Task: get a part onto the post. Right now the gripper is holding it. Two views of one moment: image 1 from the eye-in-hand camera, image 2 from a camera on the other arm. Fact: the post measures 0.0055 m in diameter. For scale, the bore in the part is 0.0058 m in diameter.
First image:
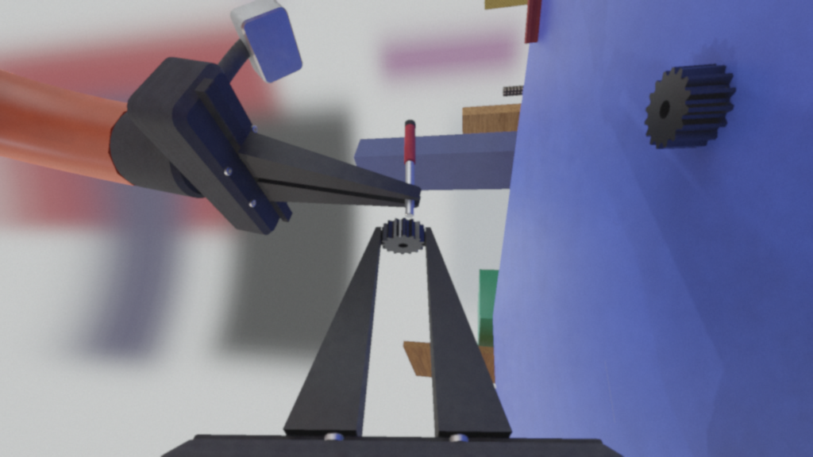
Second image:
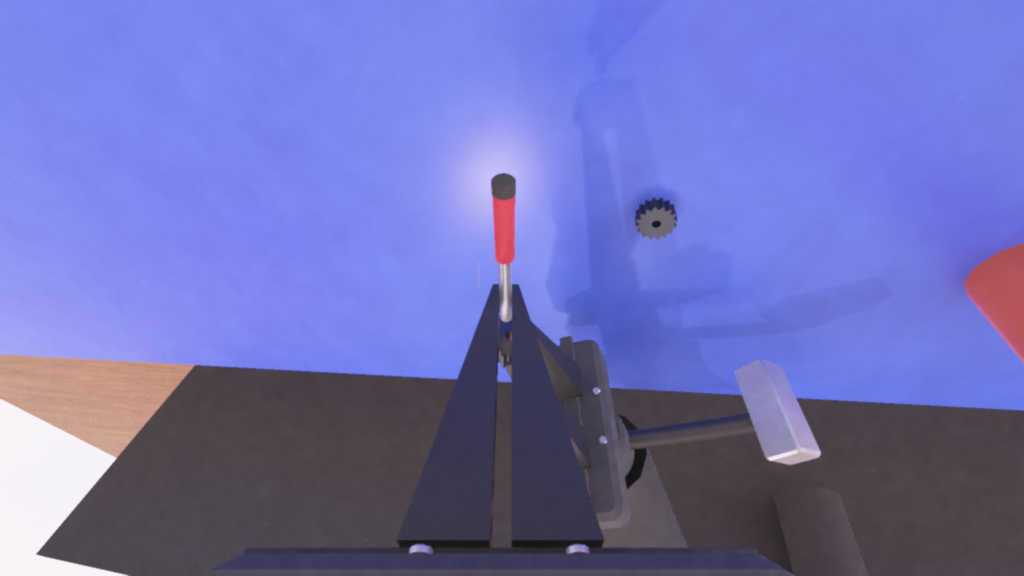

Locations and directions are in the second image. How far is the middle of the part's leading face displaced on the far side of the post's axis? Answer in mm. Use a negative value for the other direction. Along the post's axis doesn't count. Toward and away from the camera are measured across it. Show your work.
The second image: leading end at (511, 335), post at (506, 317)
The first image: leading end at (403, 228), post at (409, 215)
Let g be the gap along the axis, d the offset away from the second image's camera, and s the offset to the right in the second image
s ≈ 2.3 mm
In the second image it looks 8.6 mm out along the axis: 0.57 g - 0.82 d + 0.01 s = 8.6
In the first image it looks 7.1 mm out along the axis: 0.86 g + 0.01 d - 0.51 s = 7.1
Solving: g = 9.7 mm, d = -3.7 mm
Final answer: -3.7
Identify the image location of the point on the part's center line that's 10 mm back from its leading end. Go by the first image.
(403, 243)
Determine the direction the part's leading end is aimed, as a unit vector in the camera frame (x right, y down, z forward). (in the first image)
[0.01, -0.88, 0.48]
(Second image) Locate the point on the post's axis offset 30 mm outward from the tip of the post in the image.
(506, 350)
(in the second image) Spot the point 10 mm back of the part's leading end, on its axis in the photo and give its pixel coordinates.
(511, 345)
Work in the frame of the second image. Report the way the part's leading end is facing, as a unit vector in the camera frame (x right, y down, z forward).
[0.00, -0.63, -0.78]
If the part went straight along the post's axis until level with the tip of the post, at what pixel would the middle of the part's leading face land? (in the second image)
(511, 323)
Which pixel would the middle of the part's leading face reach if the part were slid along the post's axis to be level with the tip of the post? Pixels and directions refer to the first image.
(403, 213)
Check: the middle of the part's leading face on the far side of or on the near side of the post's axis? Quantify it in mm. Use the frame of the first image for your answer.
near side, 2.3 mm
